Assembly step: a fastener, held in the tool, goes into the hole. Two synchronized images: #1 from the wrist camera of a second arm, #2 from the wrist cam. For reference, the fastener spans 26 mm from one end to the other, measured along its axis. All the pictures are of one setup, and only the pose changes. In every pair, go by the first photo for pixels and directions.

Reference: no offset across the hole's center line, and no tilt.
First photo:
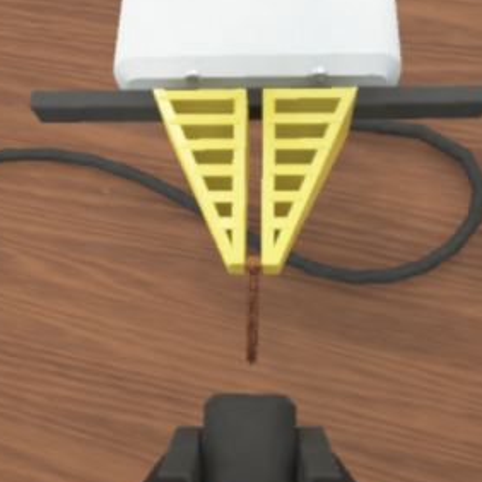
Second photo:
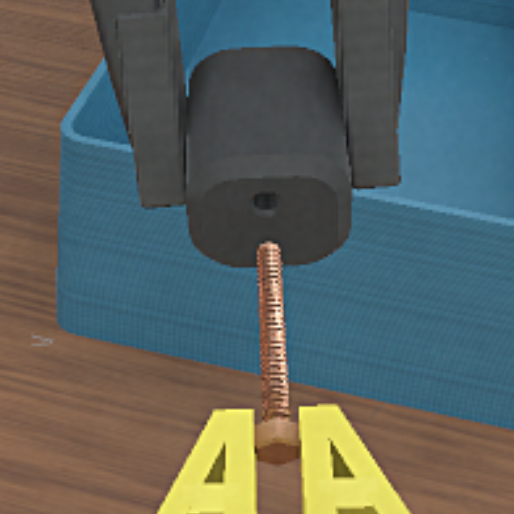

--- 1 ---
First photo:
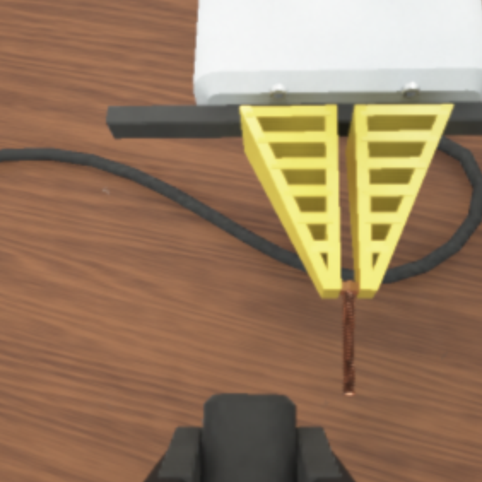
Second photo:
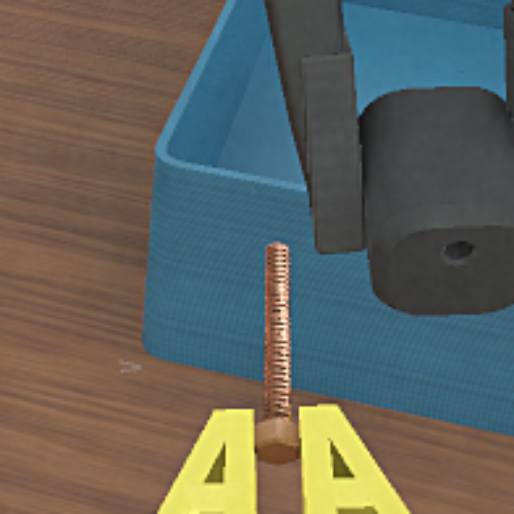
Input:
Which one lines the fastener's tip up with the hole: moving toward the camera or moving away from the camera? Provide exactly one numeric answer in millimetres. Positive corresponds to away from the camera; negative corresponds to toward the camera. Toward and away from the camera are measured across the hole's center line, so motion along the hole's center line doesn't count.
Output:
1.7

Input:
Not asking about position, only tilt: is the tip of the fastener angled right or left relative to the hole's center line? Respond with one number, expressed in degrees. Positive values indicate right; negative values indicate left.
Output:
-2
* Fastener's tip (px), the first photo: (348, 395)

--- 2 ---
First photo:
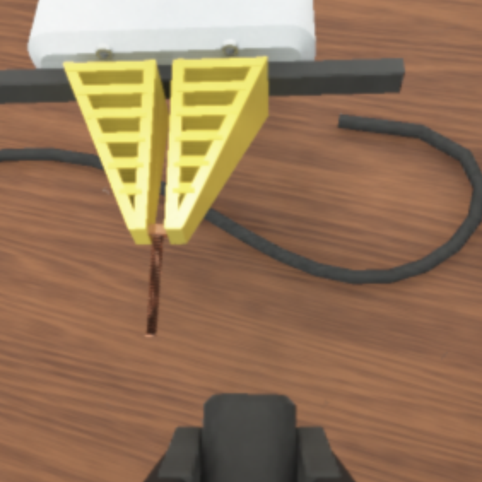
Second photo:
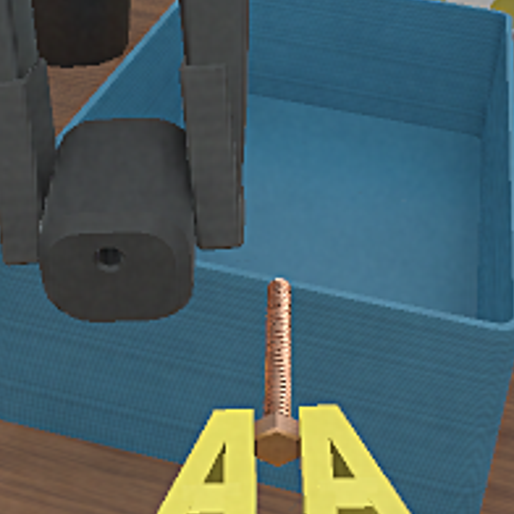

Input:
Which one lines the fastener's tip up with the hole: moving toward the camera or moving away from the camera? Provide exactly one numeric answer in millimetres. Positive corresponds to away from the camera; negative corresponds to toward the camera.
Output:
3.4

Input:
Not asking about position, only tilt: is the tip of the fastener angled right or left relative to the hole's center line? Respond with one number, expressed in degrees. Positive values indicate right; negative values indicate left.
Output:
0
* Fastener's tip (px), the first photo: (150, 336)

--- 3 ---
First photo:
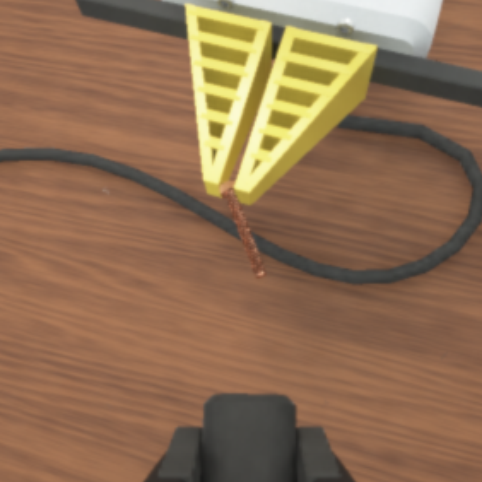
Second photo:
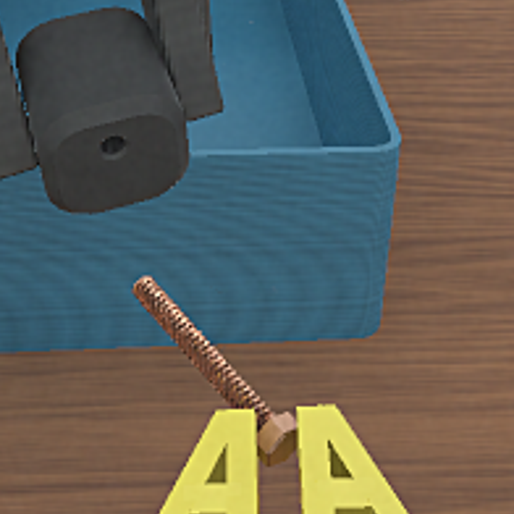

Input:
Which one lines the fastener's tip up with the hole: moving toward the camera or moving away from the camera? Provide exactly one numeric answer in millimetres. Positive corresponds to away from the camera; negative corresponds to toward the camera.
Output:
4.6

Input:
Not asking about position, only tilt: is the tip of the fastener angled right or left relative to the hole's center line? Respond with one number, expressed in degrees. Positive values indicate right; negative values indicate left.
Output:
20
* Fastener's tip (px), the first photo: (261, 276)

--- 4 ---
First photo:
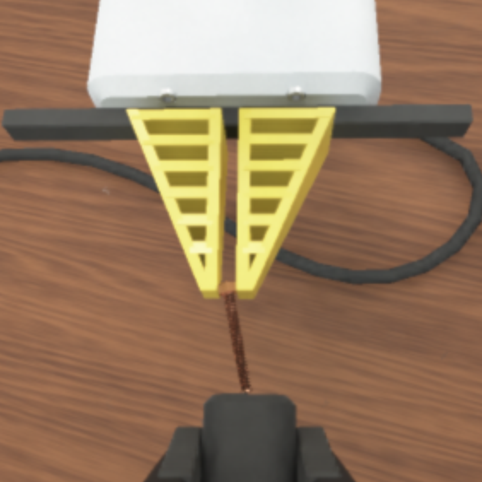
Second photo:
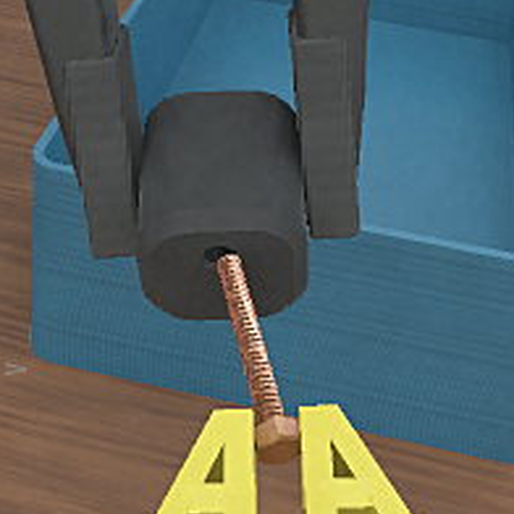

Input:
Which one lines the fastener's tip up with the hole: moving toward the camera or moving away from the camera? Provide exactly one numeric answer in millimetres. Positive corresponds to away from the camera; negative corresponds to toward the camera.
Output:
0.1

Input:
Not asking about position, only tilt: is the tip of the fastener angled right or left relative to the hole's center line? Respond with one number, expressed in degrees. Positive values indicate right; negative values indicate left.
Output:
12
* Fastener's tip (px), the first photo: (246, 392)
